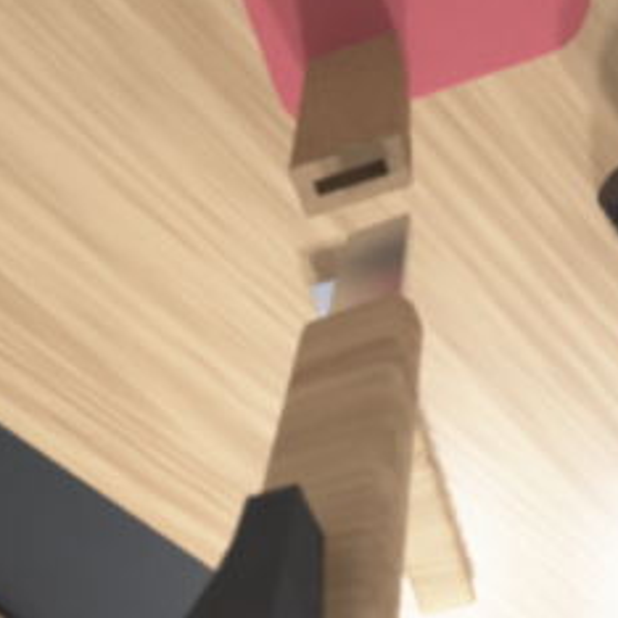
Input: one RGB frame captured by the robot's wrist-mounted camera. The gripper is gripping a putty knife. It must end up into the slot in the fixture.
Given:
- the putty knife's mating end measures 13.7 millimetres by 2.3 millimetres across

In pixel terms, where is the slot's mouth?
(350, 177)
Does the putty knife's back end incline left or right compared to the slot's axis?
left
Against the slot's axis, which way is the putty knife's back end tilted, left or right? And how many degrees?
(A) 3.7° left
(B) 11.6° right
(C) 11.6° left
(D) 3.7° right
A
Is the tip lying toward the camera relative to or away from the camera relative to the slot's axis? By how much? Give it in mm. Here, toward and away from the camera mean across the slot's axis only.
away, 7 mm
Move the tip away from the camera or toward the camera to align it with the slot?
toward
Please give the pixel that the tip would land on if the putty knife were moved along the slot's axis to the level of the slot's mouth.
(380, 213)
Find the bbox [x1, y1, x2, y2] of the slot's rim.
[311, 157, 389, 197]
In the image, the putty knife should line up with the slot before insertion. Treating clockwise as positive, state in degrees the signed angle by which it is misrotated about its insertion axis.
-4.1°
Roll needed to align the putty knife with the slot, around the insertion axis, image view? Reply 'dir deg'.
cw 4.1
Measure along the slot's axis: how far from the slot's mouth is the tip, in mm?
5 mm
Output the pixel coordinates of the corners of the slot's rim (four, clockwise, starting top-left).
(311, 181), (384, 157), (389, 174), (317, 197)
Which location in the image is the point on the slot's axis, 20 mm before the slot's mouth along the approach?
(347, 225)
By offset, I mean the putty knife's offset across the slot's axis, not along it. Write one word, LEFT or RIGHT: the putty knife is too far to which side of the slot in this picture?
RIGHT
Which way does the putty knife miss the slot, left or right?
right
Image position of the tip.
(379, 225)
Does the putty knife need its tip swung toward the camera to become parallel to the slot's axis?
yes
